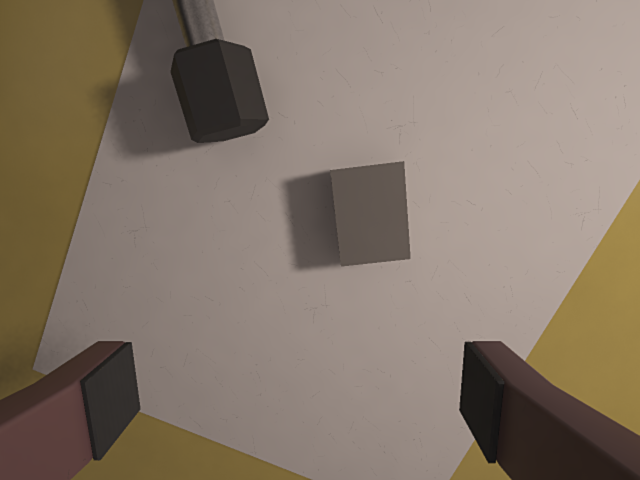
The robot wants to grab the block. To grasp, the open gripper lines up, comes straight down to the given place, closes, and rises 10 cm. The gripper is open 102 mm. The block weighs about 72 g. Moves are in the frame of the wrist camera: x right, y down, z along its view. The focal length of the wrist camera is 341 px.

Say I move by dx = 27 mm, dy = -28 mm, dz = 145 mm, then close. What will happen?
It's held firmly, and lifts cleanly.

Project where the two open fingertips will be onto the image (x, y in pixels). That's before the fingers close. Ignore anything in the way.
(278, 259) and (416, 258)

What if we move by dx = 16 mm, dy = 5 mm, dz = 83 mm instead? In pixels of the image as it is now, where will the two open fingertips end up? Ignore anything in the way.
(244, 325) and (427, 325)

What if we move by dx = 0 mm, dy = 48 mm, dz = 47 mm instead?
(192, 438) and (417, 440)

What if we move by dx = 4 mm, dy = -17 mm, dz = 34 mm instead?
(189, 303) and (435, 302)

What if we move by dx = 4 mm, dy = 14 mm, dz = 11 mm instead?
(166, 402) and (459, 404)

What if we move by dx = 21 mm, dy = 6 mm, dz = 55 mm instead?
(242, 342) and (457, 342)

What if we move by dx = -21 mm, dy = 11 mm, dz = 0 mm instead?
(71, 411) and (393, 413)

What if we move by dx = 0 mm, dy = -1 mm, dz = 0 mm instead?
(137, 373) and (461, 374)

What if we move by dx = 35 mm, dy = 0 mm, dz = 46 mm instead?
(269, 335) and (497, 335)
